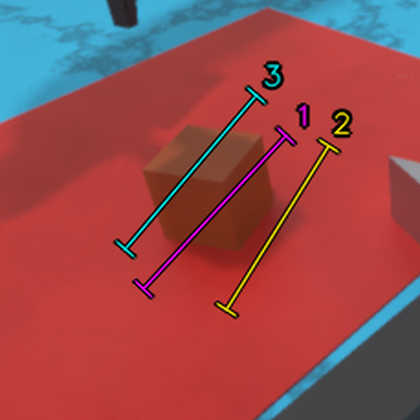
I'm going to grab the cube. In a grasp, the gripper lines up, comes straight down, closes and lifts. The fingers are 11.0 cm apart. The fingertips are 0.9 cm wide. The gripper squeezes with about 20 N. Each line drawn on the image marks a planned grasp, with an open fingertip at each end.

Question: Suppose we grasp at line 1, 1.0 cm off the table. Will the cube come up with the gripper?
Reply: Yes
